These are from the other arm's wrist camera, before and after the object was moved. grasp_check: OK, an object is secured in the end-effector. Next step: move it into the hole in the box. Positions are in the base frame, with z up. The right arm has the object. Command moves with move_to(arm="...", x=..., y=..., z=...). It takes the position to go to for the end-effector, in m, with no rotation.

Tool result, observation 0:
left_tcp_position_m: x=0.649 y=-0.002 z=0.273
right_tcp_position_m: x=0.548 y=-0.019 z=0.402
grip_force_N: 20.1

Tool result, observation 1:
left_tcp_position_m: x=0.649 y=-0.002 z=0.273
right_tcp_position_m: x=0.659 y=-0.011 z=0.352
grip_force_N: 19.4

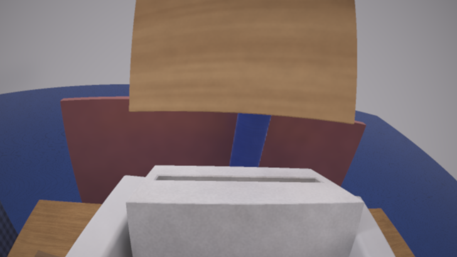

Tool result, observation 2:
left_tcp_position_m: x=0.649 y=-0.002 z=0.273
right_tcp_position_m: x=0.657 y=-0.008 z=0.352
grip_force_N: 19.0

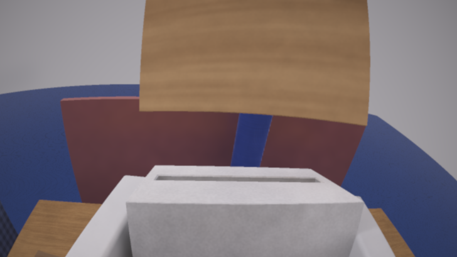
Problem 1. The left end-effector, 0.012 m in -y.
move_to(arm="left", x=0.649, y=-0.014, z=0.273)
